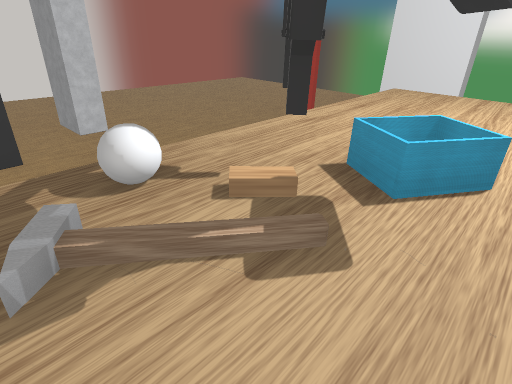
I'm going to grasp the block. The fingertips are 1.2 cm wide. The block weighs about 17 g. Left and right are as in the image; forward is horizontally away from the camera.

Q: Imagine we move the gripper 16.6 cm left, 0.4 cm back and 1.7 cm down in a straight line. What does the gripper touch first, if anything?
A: Nothing
